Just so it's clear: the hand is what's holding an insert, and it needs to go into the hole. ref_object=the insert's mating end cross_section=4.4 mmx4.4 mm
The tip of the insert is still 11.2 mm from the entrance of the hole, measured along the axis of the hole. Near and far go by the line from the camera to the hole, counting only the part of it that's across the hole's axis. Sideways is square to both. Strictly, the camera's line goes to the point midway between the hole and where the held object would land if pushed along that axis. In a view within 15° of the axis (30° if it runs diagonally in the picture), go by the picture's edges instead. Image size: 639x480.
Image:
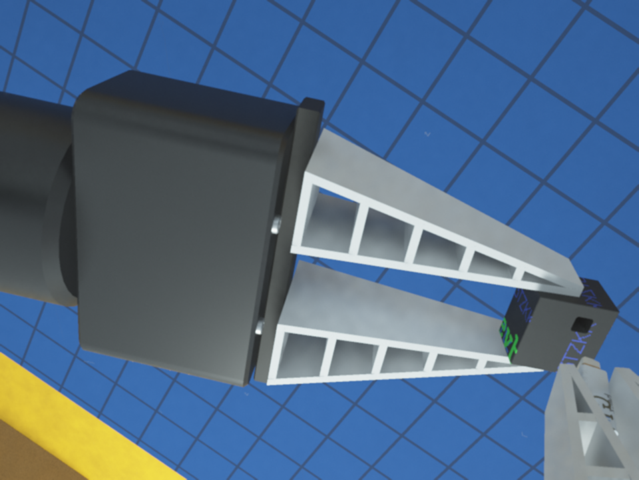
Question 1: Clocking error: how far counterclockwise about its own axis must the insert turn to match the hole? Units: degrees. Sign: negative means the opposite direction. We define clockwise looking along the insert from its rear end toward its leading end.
-1
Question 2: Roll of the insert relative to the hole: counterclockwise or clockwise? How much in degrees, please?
counterclockwise, 1°
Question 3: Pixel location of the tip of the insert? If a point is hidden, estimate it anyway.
[587, 361]
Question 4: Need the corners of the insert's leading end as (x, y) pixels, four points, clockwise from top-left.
[584, 356], [594, 359], [590, 366], [580, 363]
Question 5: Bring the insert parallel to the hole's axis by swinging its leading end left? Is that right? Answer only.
yes
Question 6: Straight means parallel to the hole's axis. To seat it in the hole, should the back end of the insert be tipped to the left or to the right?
right
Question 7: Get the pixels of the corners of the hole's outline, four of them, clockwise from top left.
[577, 316], [594, 319], [587, 333], [570, 330]
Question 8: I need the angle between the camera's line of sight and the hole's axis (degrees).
41°
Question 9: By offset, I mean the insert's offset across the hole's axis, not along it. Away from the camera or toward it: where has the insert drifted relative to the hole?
Away from it
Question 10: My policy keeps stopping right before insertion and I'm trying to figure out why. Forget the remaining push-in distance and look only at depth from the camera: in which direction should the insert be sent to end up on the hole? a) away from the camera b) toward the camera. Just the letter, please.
b
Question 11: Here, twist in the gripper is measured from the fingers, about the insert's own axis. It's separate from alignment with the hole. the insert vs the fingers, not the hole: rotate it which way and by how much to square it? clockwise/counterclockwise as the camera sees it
counterclockwise, 8°
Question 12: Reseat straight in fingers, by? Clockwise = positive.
-8°
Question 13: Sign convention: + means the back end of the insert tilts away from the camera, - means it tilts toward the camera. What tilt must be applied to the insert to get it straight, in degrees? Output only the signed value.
+9
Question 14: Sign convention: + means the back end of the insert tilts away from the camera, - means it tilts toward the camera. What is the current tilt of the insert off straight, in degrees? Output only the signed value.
-9
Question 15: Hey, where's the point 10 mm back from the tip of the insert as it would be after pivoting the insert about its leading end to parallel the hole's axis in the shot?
[601, 388]
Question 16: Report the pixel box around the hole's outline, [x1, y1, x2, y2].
[570, 316, 594, 333]
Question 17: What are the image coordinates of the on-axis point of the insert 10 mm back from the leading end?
[590, 386]
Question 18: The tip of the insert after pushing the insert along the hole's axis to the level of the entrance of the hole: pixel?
[573, 334]
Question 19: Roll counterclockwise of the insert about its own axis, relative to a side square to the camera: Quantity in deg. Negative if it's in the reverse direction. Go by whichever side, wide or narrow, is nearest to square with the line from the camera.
-27
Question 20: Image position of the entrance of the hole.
[582, 325]
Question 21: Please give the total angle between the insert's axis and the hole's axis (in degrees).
14°
